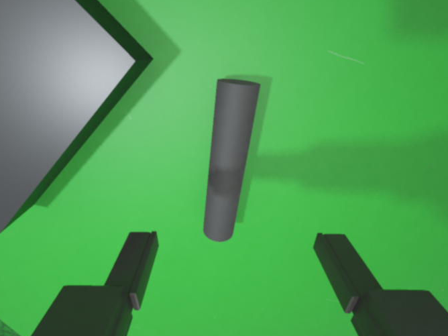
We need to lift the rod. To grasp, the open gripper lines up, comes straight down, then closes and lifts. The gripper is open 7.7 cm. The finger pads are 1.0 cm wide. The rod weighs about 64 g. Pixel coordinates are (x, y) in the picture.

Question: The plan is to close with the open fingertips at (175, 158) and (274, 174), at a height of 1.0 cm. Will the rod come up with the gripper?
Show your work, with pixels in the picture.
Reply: Way in: clear.
The fingers overlap it by 1.7 cm from their tips.
Width at the pads: 2.7 cm
Once gripped, the pads press on it about 5° from head-on.
Weight: about 64 g
Center of mass: (226, 169), 0.1 cm horizontally from the middle of where it's gripped
The pads can hold that.
Answer: Yes
